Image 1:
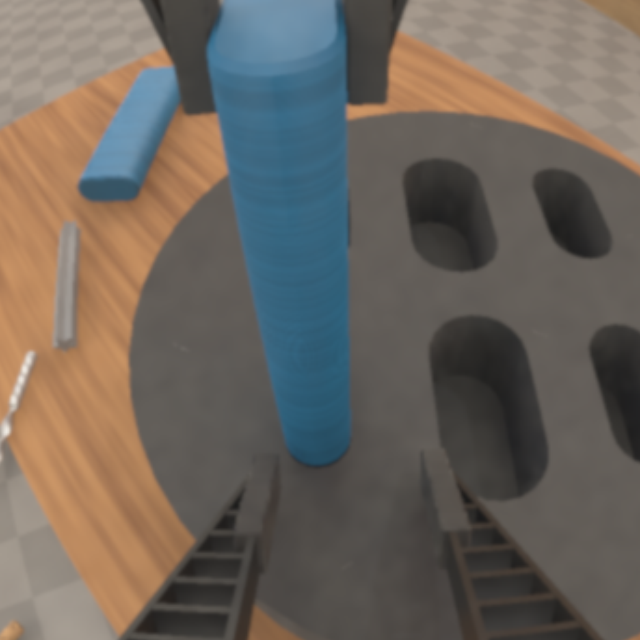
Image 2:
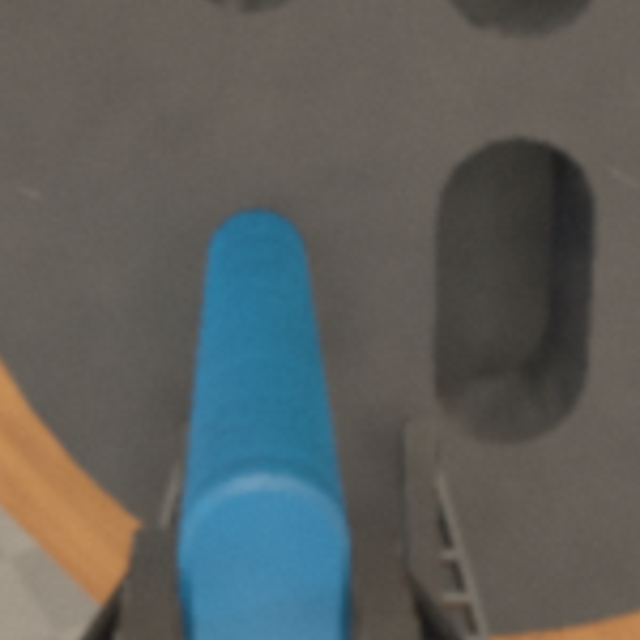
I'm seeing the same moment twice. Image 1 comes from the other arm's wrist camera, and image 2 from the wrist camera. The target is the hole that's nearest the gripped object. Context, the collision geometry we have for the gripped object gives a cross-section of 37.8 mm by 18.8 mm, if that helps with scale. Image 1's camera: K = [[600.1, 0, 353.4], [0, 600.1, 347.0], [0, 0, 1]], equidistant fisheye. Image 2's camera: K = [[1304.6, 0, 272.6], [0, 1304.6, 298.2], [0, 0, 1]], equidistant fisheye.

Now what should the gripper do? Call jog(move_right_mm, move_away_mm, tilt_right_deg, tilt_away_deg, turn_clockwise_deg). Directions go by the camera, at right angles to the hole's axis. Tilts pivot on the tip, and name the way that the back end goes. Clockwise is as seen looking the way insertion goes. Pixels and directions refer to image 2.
jog(0.0, 0.1, 0, 0, 0)
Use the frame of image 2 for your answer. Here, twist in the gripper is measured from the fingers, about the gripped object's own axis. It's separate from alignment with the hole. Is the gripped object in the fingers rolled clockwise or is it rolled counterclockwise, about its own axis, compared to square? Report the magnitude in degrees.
0°
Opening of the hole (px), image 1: [317, 408]
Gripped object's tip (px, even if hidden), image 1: [317, 407]
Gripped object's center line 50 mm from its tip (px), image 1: [305, 301]
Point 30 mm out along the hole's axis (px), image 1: [311, 351]
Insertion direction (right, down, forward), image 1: [0.00, 0.56, 0.83]
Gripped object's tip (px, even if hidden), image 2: [258, 303]
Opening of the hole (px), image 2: [258, 303]
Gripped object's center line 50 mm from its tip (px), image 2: [260, 398]
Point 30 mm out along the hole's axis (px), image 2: [259, 355]
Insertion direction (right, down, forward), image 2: [-0.02, -0.30, 0.95]
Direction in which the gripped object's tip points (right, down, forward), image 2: [-0.02, -0.30, 0.95]
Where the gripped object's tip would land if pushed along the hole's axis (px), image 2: [258, 302]
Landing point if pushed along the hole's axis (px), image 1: [317, 408]
